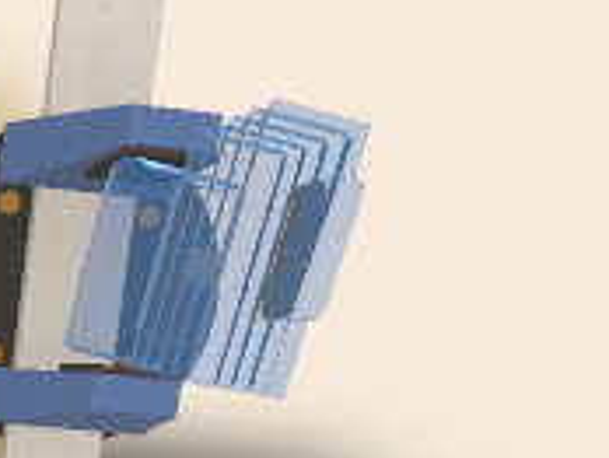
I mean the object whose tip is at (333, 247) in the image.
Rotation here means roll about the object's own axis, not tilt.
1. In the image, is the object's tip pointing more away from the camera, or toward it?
toward

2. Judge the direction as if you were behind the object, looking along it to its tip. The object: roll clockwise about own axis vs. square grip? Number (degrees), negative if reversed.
-8

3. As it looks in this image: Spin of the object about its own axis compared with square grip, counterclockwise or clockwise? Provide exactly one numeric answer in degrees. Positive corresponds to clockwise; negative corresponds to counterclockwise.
8

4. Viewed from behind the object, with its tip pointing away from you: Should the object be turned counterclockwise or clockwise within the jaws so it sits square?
clockwise
